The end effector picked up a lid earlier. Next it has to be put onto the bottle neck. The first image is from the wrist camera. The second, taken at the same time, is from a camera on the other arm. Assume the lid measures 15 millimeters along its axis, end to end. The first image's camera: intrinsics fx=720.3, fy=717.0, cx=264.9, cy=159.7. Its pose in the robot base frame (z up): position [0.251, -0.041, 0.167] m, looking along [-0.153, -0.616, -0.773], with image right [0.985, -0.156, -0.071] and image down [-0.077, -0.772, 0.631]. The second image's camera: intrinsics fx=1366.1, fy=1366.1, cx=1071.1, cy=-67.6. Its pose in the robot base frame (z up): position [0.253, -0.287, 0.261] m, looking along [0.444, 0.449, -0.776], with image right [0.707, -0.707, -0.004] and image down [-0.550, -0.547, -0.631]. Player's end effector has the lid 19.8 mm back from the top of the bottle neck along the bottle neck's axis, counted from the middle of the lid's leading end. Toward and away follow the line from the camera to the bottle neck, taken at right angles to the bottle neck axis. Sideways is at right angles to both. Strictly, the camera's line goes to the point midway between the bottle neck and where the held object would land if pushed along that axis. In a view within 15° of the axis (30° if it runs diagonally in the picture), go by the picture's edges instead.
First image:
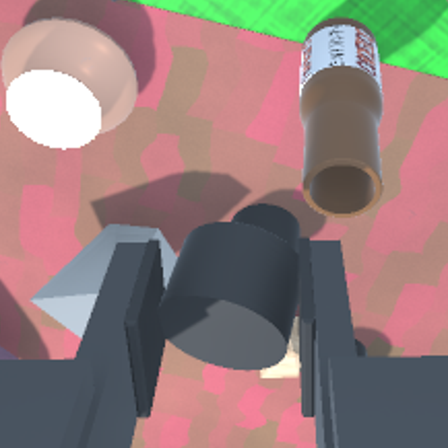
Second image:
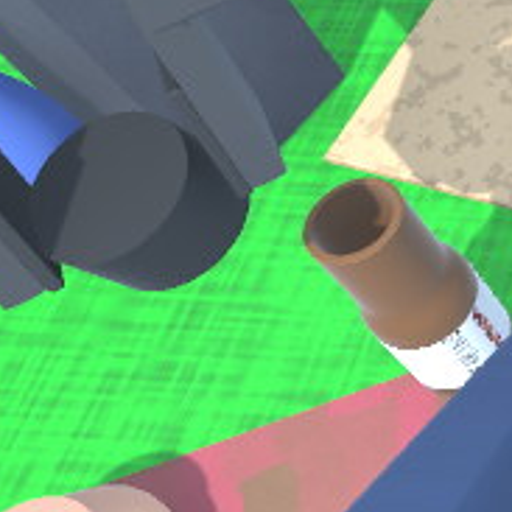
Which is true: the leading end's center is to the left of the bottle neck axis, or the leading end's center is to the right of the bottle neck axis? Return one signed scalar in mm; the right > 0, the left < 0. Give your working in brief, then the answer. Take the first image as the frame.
Leading end at [243, 260], bottle neck at [342, 190]
Gap along the axis ≈ 19.8 mm
Pushed straight on, it lands at [253, 185]
Its miss has a component of 88.9 px to the left
Scale that way ≈ 5.21 px/mm
Offset = 88.9 / 5.21 = 17.1 mm
So: -17.1

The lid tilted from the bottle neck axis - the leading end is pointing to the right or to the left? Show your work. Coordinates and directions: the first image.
Leading end at [243, 260]
10 mm back along its center line: [228, 309]
If it were straight, that would be at [238, 306]
The difference has a component of 9.9 px to the left
At about 6.17 px/mm, that's 9.9 / 6.17 = 1.6 mm
Its back end leans asin(1.6 / 10) = 9° that way, so its leading end points to the right
So: Right

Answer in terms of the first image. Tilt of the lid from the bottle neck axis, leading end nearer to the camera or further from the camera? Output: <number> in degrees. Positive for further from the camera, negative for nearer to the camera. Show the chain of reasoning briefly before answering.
Leading end at [243, 260]
10 mm back along its center line: [228, 309]
If it were straight, that would be at [238, 306]
The difference has a component of 5.2 px further from the camera
At about 3.96 px/mm, that's 5.2 / 3.96 = 1.3 mm
Its back end leans asin(1.3 / 10) = 7° that way, so its leading end points nearer to the camera
So: -7
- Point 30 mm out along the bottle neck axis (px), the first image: [344, 314]
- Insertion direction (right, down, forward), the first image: [0.07, -0.63, 0.77]
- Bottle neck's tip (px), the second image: [352, 219]
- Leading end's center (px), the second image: [177, 217]
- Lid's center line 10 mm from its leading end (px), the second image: [130, 196]
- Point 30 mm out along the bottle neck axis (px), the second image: [266, 120]
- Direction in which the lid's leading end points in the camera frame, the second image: [0.06, 0.46, 0.88]
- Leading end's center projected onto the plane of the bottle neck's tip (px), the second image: [242, 276]
